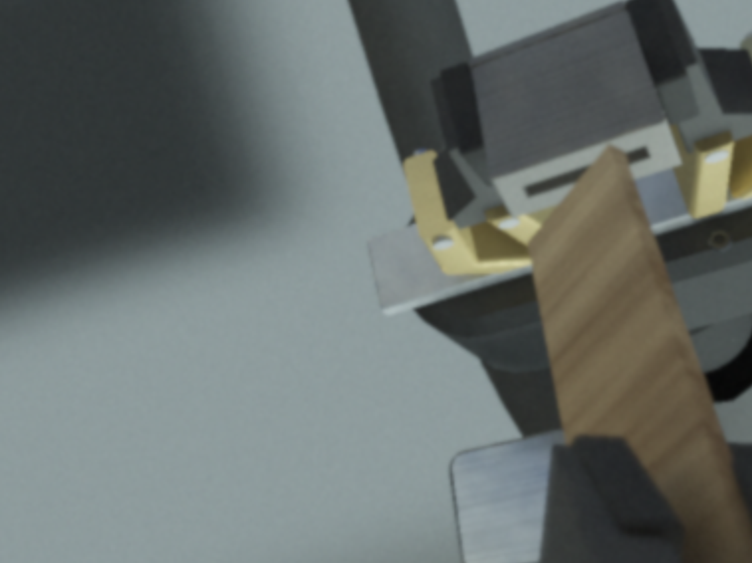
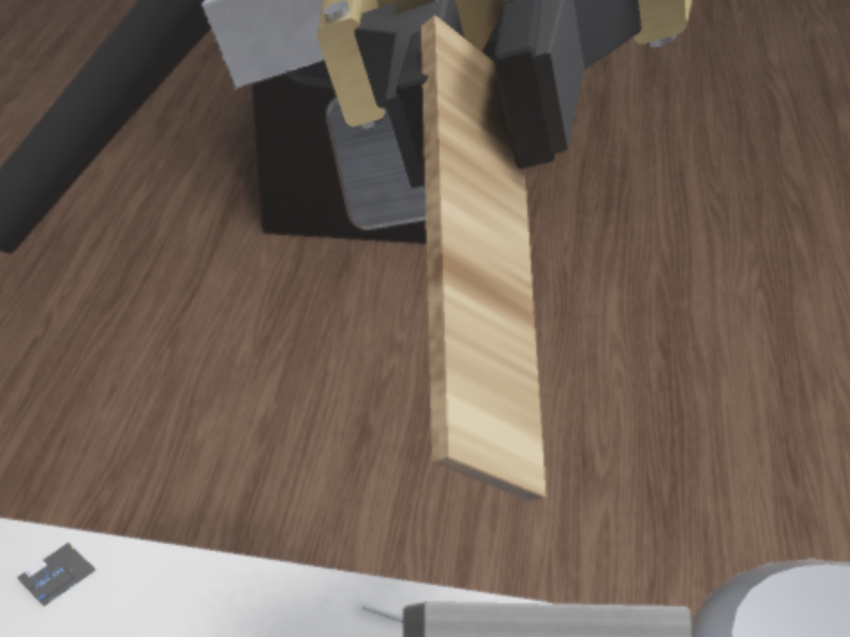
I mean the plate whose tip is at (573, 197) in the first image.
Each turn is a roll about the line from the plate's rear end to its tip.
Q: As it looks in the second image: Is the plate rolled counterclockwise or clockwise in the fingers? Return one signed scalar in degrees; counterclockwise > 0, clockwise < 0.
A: 24.2
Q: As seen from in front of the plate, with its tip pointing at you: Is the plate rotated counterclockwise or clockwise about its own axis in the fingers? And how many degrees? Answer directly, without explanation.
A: 24.2 degrees counterclockwise
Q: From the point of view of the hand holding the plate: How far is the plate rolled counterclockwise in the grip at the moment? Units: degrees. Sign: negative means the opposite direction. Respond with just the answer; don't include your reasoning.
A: -24.2
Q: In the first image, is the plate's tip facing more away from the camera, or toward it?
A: away
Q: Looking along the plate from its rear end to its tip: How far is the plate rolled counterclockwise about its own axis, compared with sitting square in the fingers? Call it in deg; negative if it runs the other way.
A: -24.2
